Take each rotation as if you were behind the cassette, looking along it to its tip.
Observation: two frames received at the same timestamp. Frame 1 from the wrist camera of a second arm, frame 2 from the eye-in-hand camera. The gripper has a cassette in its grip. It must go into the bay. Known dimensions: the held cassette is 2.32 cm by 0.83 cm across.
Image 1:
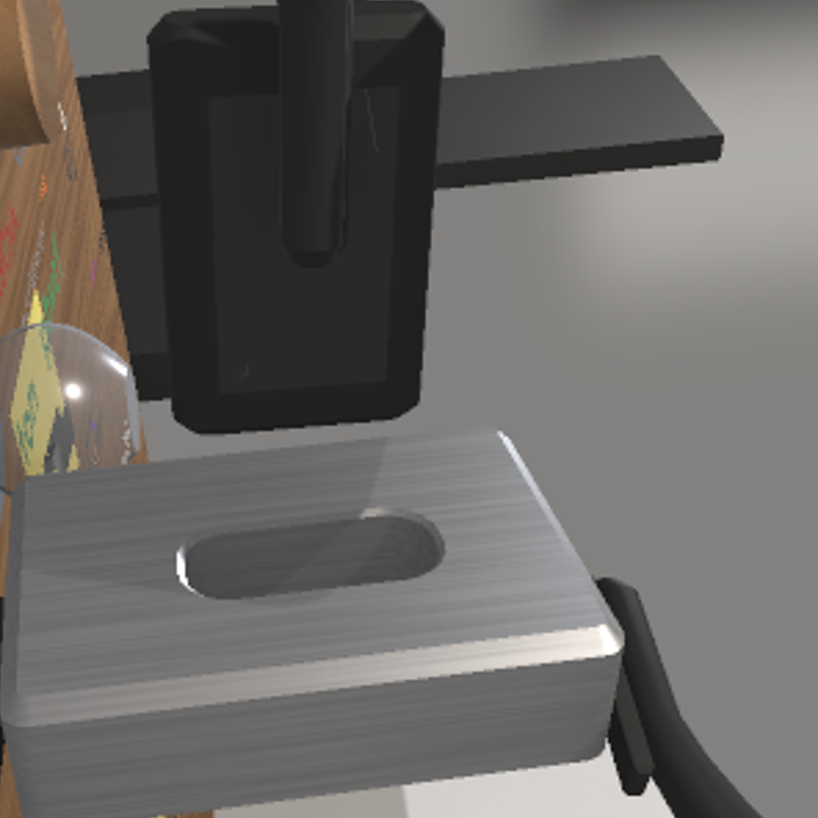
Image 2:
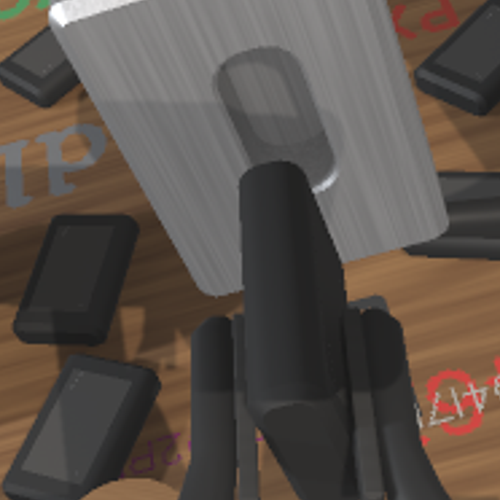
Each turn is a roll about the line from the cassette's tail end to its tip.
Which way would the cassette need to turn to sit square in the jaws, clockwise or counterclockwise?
clockwise

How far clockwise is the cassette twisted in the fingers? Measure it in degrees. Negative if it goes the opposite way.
-17

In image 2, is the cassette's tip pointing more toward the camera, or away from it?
away
